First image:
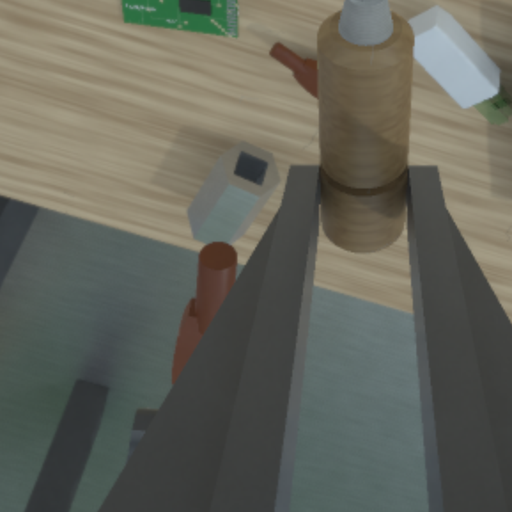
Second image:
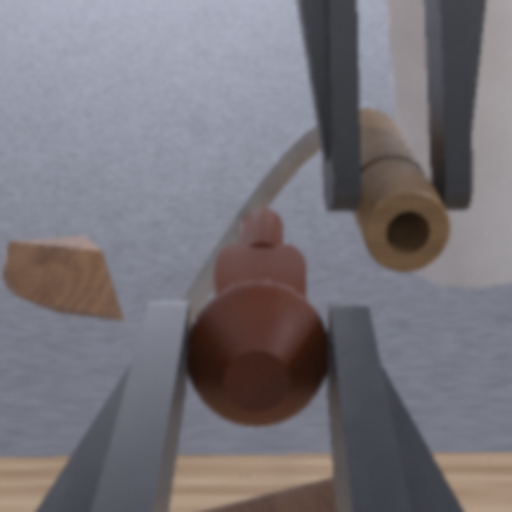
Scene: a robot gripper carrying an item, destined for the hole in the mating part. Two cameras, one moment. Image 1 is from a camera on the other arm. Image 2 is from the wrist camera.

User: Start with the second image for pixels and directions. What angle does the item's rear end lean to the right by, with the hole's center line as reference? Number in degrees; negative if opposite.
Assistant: -4
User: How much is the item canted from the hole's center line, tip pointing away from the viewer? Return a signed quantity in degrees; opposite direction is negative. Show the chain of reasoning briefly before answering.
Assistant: Tip at (262, 227)
50 mm back along its center line: (257, 370)
If it were straight, that would be at (308, 406)
The difference has a component of 50.5 px toward the viewer
At about 7.88 px/mm, that's 50.5 / 7.88 = 6.4 mm
Its rear end leans asin(6.4 / 50) = 7° that way, so its tip points away from the viewer
Answer: +7
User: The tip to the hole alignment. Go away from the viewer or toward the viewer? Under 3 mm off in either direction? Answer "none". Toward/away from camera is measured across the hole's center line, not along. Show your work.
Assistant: The second image: tip at (262, 227), hole at (408, 232)
The first image: tip at (218, 255), hole at (363, 220)
Let g be the gap along the axis, d the offset away from the second image's camera, and s the offset to the right in the second image
s ≈ -20.2 mm
In the second image it looks -10.3 mm out along the axis: 0.45 g + 0.89 d + 0.09 s = -10.3
In the first image it looks 5.6 mm out along the axis: 0.63 g - 0.72 d + 0.3 s = 5.6
Solving: g = 4.8 mm, d = -12.0 mm
Answer: away
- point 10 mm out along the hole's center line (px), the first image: (362, 259)
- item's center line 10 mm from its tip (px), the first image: (214, 298)
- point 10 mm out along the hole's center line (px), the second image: (421, 260)
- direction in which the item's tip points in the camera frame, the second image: [-0.06, -0.16, 0.99]
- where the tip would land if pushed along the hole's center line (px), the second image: (258, 214)
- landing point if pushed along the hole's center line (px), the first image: (216, 236)
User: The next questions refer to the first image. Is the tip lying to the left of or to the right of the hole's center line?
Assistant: left
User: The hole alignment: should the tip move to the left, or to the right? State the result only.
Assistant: right
